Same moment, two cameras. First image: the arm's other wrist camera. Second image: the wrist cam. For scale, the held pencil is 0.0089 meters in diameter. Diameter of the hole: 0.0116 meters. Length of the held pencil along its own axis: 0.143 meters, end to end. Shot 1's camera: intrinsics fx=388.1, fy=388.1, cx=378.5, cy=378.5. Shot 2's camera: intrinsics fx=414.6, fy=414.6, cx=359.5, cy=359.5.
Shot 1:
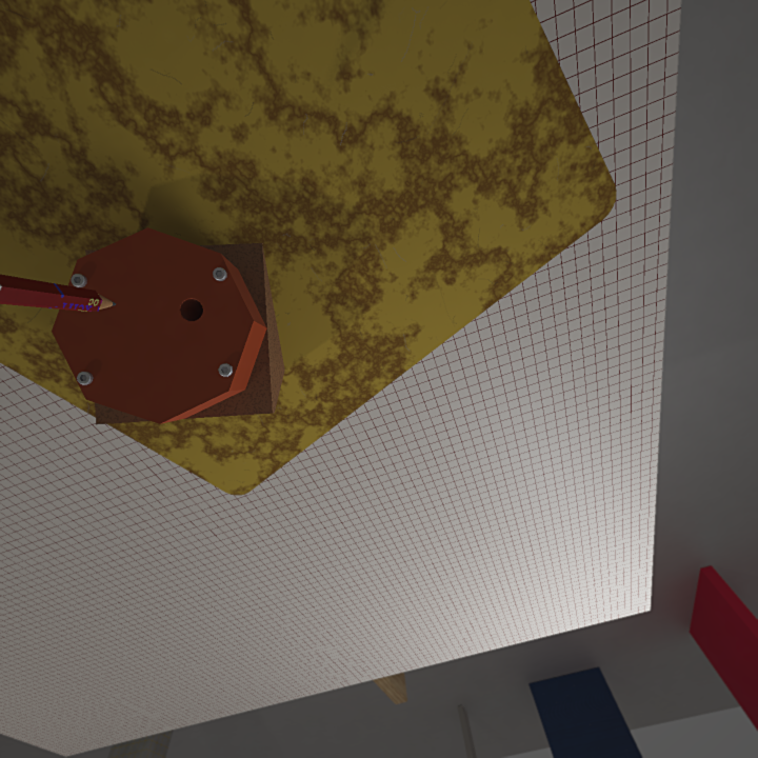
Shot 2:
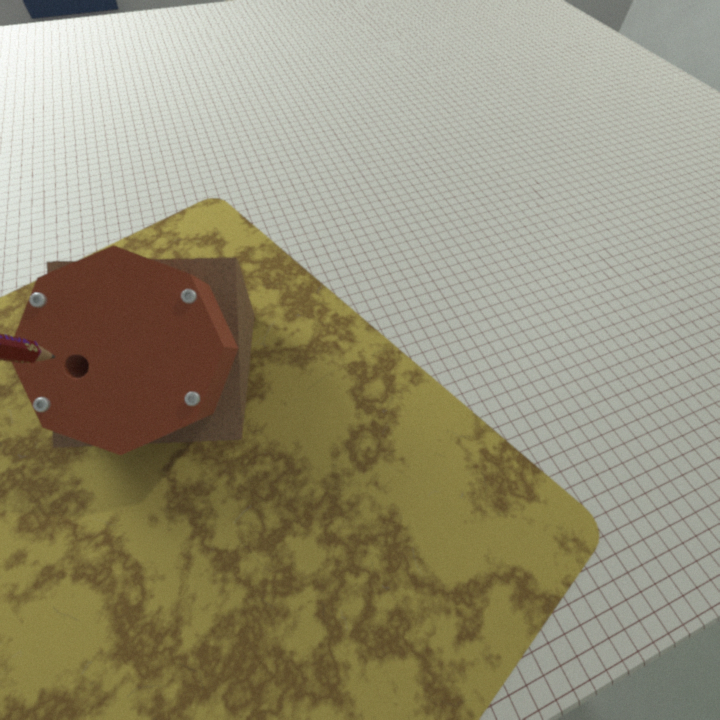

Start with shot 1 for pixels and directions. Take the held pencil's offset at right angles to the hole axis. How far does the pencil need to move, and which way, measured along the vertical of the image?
9 mm toward the top
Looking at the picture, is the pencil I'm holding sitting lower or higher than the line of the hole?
lower
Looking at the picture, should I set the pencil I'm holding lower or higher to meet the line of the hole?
higher
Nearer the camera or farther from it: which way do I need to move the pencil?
Nearer the camera.
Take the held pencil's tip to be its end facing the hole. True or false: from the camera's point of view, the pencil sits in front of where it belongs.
False
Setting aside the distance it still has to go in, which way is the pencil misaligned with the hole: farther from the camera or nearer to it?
Farther
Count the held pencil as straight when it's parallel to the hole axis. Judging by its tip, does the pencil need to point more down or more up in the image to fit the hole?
down
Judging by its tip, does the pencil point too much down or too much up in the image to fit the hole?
up
